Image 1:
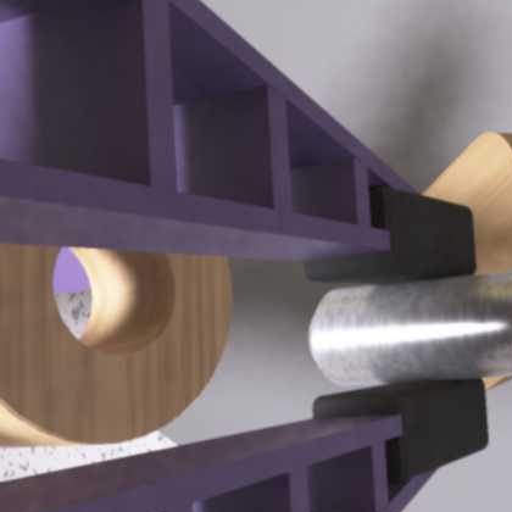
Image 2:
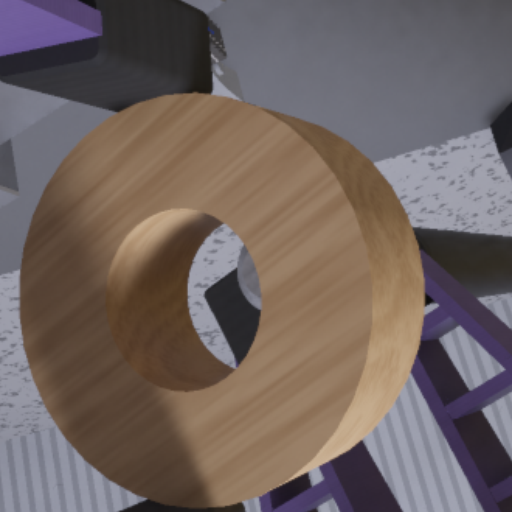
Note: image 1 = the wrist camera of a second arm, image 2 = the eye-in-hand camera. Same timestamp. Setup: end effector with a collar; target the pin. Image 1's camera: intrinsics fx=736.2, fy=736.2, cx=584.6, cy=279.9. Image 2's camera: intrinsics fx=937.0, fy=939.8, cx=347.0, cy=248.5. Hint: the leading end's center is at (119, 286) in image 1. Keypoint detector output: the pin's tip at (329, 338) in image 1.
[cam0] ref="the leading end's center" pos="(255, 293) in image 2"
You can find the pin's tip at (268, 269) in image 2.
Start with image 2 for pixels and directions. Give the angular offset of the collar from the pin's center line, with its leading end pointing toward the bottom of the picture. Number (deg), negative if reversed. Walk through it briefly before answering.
Leading end at (255, 293)
10 mm back along its center line: (205, 298)
If it were straight, that would be at (204, 297)
The difference has a component of 0.7 px toward the bottom of the picture
At about 10.44 px/mm, that's 0.7 / 10.44 = 0.1 mm
Its back end leans asin(0.1 / 10) = 1° that way, so its leading end points toward the top of the picture
So: -1

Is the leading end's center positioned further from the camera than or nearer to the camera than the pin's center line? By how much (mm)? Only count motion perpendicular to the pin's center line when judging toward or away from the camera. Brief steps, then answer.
Image 2: leading end at (255, 293), pin at (268, 269)
Image 1: leading end at (119, 286), pin at (329, 338)
Let g be the gap along the axis, d the offset away from image 2's camera, and s the offset downward in image 2
s ≈ 2.7 mm
In image 2 it looks 1.4 mm out along the axis: 0.47 g + 0.88 d - 0.02 s = 1.4
In image 1 it looks 23.9 mm out along the axis: 0.81 g - 0.29 d + 0.51 s = 23.9
Solving: g = 23.8 mm, d = -11.1 mm
So: 11.1 mm nearer
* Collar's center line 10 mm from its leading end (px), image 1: (57, 293)
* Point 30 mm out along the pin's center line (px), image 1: (139, 353)
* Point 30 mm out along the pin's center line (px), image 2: (132, 272)
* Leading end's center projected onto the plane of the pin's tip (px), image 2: (344, 287)
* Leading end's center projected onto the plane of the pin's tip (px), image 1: (282, 268)
